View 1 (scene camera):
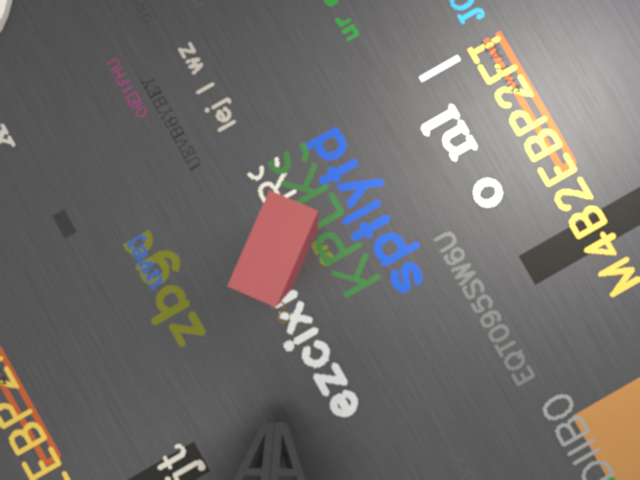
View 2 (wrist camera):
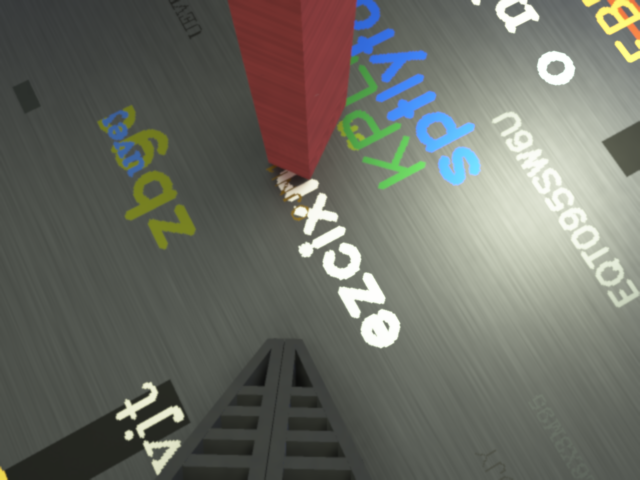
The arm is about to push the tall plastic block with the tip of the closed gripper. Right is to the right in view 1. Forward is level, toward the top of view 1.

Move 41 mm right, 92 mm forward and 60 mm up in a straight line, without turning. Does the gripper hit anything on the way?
No.
